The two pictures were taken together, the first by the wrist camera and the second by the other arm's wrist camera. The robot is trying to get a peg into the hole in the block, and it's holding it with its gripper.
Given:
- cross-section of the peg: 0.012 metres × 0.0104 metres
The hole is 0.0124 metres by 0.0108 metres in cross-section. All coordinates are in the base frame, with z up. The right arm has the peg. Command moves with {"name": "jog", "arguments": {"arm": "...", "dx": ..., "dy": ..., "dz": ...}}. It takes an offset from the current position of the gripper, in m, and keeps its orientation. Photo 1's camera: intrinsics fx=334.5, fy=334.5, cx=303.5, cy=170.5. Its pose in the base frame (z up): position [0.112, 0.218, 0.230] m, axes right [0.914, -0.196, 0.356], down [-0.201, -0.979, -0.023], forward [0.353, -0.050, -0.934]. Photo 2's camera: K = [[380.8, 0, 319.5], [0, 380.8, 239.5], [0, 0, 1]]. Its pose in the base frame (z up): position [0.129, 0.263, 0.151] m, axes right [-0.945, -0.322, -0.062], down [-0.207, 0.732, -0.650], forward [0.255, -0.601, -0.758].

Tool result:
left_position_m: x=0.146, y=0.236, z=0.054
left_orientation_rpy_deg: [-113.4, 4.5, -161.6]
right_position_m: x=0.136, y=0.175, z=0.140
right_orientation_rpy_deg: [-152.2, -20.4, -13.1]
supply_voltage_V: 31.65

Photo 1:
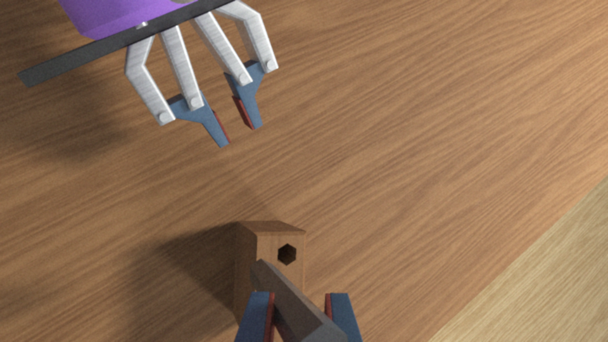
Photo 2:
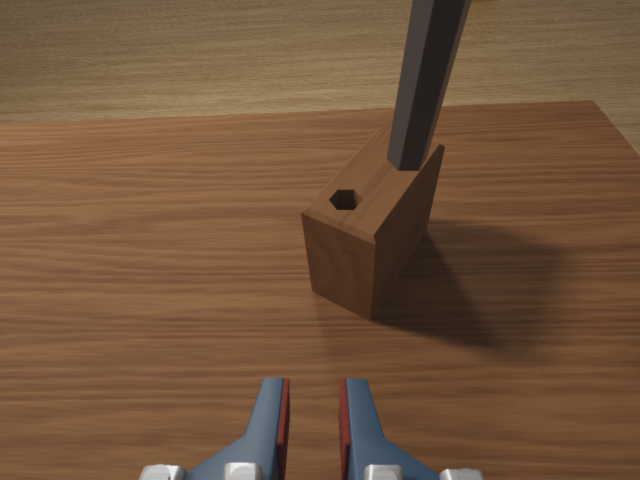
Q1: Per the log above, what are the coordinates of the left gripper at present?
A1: x=0.146, y=0.236, z=0.054
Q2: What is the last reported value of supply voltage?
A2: 31.65 V
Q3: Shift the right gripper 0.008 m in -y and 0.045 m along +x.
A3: {"name": "jog", "arguments": {"arm": "right", "dx": 0.045, "dy": -0.008, "dz": 0.000}}
